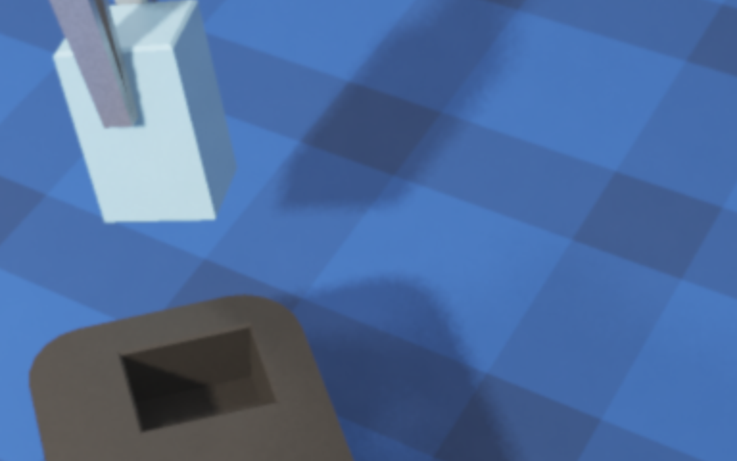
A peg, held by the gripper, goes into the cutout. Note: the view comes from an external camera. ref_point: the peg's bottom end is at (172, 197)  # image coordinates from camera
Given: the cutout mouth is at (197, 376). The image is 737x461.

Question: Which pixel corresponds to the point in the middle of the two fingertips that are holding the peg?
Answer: (136, 92)
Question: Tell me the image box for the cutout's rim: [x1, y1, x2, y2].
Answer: [121, 325, 276, 429]
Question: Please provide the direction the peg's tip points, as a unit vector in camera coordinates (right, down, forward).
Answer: [0.24, 0.72, 0.65]
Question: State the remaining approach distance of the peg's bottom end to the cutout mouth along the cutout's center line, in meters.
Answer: 0.004 m
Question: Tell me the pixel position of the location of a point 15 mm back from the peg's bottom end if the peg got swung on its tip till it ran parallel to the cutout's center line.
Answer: (165, 122)
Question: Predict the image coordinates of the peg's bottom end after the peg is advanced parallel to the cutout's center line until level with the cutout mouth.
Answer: (173, 215)
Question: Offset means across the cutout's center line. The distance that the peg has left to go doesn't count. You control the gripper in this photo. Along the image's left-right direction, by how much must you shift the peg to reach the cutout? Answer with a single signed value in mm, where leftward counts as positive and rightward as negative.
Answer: -2 mm
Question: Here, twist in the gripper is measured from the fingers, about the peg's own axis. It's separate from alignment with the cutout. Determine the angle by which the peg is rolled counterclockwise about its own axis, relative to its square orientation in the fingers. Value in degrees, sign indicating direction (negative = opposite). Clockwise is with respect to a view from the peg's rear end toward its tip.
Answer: 0
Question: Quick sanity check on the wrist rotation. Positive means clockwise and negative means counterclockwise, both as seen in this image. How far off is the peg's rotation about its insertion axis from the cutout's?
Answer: 28°
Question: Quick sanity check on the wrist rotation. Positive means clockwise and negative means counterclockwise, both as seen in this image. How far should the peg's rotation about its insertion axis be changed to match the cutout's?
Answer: -28°
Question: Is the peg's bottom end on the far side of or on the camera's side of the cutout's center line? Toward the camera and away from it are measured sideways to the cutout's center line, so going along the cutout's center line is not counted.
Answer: far side
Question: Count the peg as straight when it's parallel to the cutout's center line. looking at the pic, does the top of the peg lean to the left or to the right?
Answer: left
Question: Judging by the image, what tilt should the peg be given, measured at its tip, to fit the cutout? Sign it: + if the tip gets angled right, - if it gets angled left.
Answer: -9°
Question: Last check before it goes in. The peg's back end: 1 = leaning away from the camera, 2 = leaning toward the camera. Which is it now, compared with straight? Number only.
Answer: 1
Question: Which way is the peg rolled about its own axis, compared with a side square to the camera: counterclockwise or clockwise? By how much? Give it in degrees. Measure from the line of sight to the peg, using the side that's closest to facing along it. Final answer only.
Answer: 25° clockwise
